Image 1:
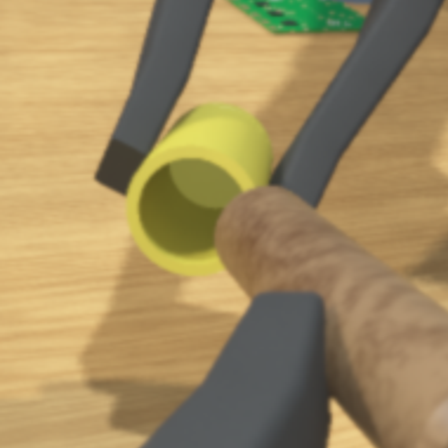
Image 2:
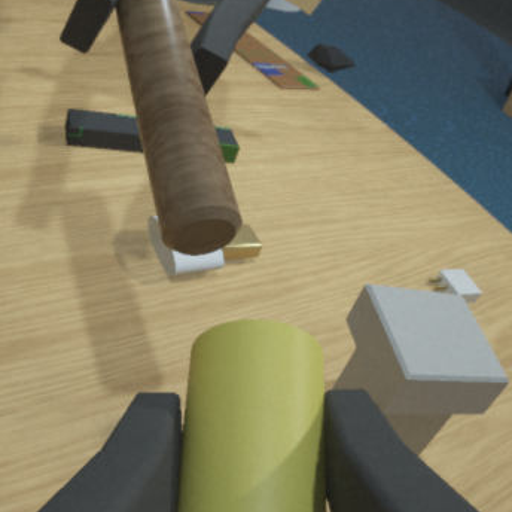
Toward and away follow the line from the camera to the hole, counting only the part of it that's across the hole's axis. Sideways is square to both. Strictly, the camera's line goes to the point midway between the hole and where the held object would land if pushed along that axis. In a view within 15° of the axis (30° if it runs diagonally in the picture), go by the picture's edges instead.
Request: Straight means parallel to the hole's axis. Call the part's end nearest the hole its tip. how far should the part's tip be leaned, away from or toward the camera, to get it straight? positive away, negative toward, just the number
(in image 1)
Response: -8°
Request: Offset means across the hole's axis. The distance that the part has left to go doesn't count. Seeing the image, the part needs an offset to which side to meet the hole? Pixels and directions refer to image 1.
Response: The left
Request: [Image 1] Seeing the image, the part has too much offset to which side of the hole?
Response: The right
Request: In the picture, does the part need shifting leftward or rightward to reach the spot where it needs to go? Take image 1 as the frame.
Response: It needs shifting leftward.
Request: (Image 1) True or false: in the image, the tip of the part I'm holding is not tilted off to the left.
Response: False
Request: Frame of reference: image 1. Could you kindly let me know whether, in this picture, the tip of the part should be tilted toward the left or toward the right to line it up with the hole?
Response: The tip should be tilted toward the right.
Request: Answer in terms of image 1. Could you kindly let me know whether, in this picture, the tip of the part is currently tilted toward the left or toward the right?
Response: The tip is tilted toward the left.
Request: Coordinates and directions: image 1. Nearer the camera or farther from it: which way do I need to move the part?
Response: Farther from it.
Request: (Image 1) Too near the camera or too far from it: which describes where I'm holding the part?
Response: Too near the camera.
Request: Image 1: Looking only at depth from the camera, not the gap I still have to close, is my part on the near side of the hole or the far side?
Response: It's on the near side.
